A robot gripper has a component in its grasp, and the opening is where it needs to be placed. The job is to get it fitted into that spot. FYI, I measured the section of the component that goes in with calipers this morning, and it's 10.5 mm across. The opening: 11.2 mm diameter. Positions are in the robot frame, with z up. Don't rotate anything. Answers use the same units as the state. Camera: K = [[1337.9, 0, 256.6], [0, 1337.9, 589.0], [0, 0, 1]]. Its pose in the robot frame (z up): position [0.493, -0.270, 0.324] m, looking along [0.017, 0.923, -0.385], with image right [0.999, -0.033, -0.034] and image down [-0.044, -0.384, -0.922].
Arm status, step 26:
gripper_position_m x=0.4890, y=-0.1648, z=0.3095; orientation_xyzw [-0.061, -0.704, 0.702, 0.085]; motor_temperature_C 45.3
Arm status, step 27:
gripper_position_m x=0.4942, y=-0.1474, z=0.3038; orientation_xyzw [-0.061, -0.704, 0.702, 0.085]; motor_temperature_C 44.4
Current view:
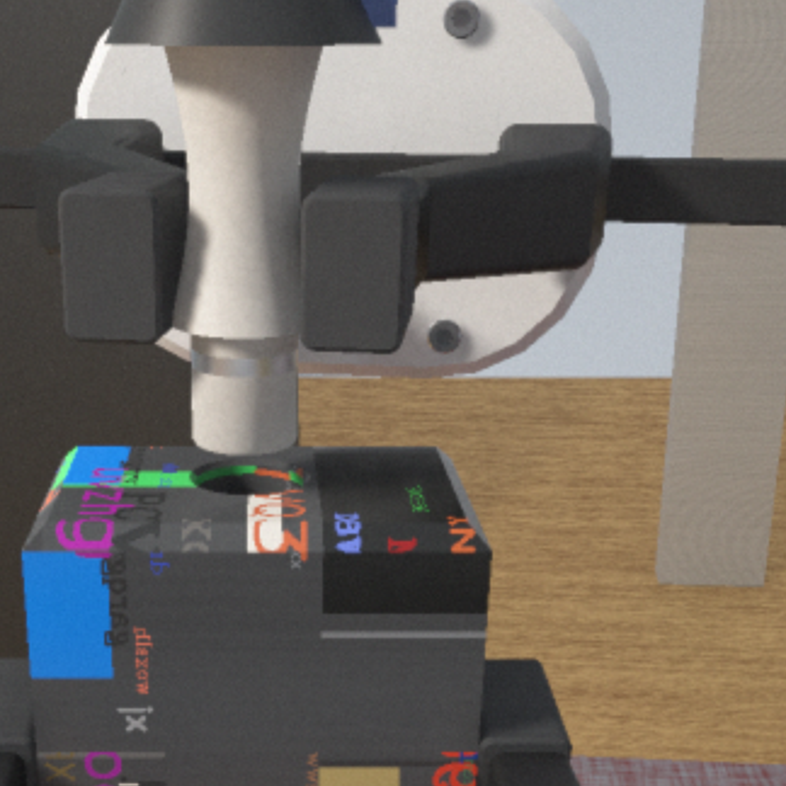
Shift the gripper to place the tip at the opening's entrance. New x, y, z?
x=0.4946, y=-0.1448, z=0.2992
